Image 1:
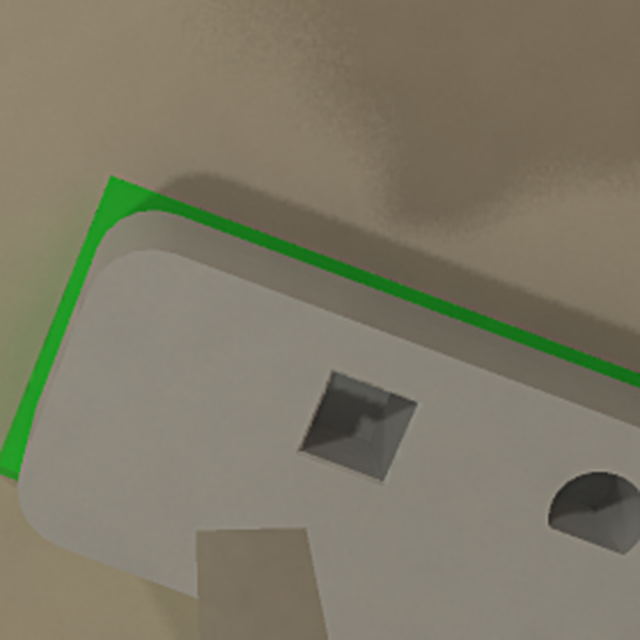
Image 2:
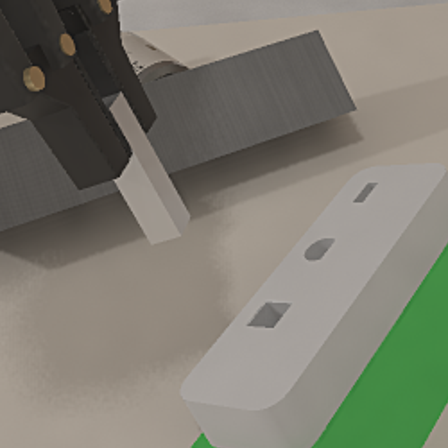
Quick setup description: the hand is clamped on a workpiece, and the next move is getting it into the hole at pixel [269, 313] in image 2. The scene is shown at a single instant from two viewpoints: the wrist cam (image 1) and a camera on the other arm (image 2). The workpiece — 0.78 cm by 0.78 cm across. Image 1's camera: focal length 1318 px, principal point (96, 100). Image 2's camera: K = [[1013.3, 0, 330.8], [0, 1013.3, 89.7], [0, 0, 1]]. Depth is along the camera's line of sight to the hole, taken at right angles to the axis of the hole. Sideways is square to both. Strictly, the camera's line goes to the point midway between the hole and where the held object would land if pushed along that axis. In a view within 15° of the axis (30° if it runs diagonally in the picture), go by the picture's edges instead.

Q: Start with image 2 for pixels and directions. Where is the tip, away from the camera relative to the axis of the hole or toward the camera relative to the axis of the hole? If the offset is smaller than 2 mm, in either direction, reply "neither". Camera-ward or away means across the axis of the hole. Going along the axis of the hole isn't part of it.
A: Toward
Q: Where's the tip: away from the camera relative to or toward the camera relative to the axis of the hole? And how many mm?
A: Toward, 8 mm
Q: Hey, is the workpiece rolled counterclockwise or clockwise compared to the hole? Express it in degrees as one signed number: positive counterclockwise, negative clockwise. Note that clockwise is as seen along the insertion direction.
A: +24
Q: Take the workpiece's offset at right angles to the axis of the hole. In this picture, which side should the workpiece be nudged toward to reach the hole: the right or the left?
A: It should be nudged toward the right.
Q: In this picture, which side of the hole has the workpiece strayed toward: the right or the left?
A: It has strayed toward the left.
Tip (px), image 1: (252, 580)
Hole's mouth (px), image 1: (359, 428)
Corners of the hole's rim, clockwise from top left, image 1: (334, 372), (418, 404), (384, 483), (300, 451)
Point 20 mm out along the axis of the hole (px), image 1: (392, 526)
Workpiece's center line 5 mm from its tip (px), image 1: (257, 618)
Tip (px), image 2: (171, 230)
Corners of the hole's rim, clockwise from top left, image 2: (266, 300), (292, 302), (272, 327), (246, 324)
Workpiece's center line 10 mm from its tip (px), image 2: (151, 195)
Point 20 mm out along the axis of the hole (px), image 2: (235, 251)
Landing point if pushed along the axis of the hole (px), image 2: (240, 351)
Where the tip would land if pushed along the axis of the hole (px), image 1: (230, 383)
